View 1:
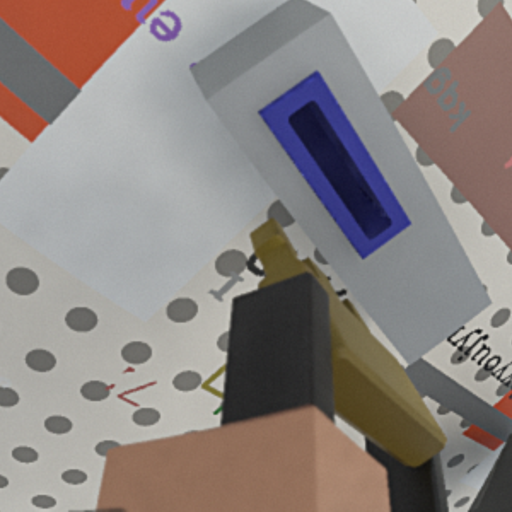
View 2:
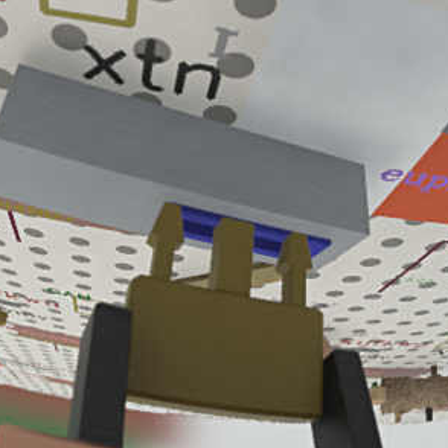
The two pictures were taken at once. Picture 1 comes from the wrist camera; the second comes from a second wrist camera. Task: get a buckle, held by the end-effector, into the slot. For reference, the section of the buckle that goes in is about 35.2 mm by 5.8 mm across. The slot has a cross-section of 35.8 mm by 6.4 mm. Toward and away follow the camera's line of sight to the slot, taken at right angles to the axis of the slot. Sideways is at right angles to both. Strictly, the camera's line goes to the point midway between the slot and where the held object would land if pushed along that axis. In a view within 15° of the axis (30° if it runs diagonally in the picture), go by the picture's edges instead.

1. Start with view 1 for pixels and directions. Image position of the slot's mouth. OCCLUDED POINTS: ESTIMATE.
[344, 175]
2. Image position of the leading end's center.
[305, 273]
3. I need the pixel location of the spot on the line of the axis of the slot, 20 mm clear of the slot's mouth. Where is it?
[387, 224]
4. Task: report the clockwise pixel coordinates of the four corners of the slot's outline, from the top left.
[285, 118], [313, 98], [393, 223], [369, 241]
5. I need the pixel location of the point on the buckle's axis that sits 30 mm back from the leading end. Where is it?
[361, 378]
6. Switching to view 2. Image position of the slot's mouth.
[243, 239]
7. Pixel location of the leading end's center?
[234, 225]
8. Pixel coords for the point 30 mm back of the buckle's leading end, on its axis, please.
[222, 363]
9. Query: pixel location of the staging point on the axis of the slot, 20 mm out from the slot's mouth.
[238, 316]
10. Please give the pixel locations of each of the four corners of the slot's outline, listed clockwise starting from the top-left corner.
[178, 218], [312, 248], [300, 257], [170, 228]
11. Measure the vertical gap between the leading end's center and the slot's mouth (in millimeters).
6.0 mm
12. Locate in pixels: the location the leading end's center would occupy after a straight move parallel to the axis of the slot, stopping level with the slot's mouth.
[235, 200]
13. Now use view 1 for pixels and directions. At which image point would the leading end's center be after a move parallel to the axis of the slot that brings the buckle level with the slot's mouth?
[295, 257]
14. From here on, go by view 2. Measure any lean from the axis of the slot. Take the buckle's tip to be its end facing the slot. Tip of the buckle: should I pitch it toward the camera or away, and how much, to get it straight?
Toward, 2°
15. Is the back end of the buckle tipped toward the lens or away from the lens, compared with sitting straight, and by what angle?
Toward the lens, 2°
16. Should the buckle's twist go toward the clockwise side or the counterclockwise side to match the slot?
clockwise
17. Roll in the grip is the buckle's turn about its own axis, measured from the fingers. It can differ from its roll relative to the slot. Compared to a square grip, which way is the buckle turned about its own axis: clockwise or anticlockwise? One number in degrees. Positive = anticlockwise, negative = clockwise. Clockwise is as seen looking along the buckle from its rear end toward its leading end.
4
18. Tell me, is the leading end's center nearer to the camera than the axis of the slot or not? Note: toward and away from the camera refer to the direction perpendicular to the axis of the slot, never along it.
Yes
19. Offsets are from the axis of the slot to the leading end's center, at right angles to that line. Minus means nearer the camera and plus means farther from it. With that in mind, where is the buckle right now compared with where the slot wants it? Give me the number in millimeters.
-20.0 mm
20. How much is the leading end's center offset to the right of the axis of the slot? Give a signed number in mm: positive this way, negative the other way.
-2.3
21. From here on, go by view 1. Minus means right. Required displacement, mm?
-17.6 mm
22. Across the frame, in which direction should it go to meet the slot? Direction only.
right
